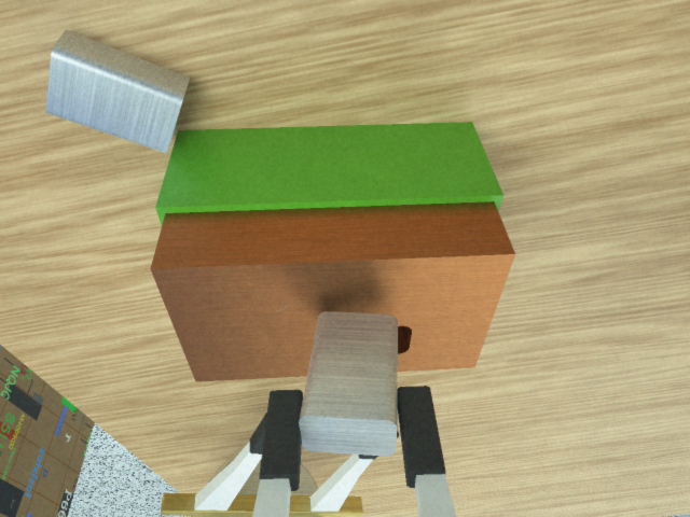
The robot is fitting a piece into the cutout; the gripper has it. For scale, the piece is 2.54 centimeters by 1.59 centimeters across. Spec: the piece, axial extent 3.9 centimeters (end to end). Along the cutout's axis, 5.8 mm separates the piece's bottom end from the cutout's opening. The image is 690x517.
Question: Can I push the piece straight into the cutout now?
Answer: Not yet. Tilt the piece's back end 7° to the right and 10° further from the camera, pivoting on its tip. Shift the piece 4.6 mm to the right and 15.9 mm further from the camera. Then push it straight in.
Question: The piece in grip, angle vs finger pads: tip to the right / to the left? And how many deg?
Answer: 6° right
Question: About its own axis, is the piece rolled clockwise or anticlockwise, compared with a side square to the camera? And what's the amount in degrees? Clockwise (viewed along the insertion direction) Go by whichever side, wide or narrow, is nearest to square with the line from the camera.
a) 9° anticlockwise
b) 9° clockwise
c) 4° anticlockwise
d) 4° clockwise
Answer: c
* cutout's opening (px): (372, 341)
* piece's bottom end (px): (357, 330)
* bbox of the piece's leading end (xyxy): [317, 311, 398, 349]
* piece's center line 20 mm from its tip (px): (353, 379)
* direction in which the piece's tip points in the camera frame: [0.09, -0.60, 0.80]
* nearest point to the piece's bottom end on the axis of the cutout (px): (374, 356)
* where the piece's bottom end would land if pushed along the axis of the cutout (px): (356, 316)
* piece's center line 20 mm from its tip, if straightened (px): (363, 386)
